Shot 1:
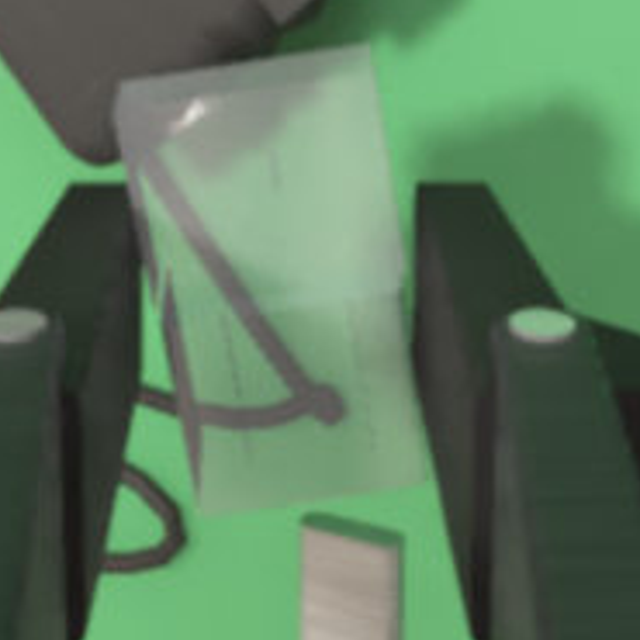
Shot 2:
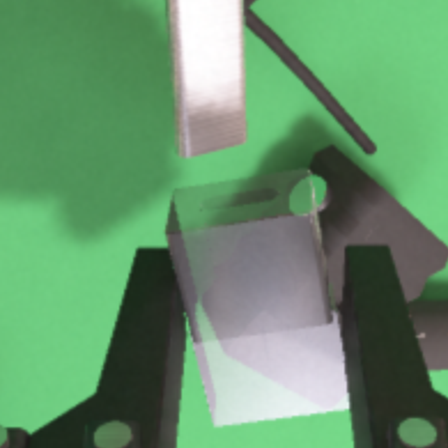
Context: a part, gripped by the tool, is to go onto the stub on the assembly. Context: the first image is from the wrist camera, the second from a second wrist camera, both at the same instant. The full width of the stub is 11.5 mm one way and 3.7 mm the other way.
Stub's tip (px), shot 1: (352, 529)
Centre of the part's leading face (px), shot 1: (313, 459)
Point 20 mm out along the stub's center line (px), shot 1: (353, 345)
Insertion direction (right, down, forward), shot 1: [0.00, 0.99, 0.17]
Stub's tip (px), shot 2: (211, 145)
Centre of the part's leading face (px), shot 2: (239, 198)
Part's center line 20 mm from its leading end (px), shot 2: (261, 303)
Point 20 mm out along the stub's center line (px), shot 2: (216, 251)
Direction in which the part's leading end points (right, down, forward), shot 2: [-0.17, -0.87, -0.46]
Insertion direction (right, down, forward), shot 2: [-0.01, -0.84, -0.55]
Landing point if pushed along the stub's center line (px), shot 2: (238, 151)
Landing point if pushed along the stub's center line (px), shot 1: (312, 538)

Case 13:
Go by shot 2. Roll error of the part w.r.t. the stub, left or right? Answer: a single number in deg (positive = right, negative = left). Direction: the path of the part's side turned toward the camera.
-27

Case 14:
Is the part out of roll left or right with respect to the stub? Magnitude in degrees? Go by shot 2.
27° left

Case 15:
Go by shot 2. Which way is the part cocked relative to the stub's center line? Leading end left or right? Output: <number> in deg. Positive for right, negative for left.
-9

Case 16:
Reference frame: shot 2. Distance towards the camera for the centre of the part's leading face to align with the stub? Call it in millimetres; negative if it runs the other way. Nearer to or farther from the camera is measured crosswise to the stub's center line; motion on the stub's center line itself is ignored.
-2

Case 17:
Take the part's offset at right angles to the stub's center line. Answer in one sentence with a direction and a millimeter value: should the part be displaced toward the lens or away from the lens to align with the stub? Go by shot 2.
It should be displaced 2 mm away from the lens.

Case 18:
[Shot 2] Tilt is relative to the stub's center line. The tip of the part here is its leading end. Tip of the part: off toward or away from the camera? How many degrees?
Away, 6°
